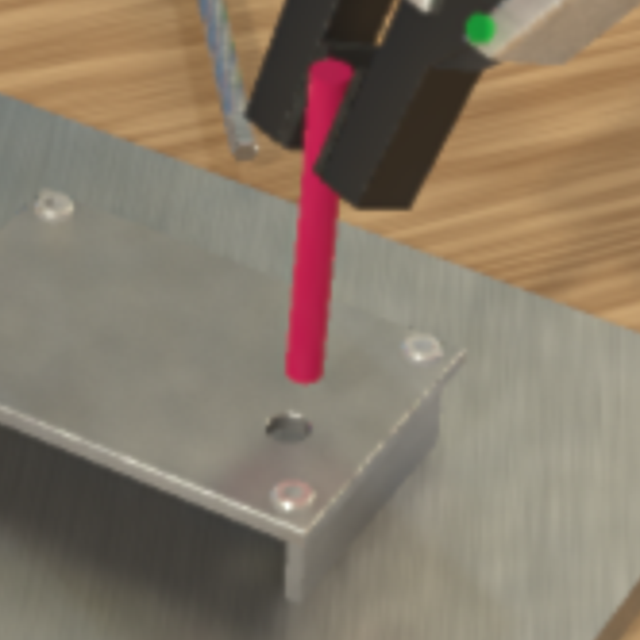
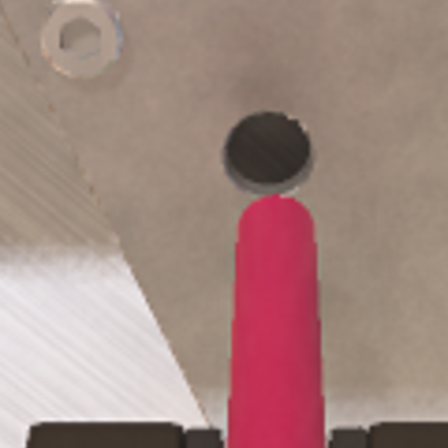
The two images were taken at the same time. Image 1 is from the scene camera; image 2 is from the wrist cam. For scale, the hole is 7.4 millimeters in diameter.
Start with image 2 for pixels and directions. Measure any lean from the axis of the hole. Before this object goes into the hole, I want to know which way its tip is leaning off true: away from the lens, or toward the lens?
Toward the lens

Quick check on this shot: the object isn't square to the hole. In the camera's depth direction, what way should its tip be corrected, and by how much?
Away from the camera, 2°

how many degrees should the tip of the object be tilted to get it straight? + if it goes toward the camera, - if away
-2°

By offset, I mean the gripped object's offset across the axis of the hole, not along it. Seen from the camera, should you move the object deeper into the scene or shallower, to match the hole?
Shallower
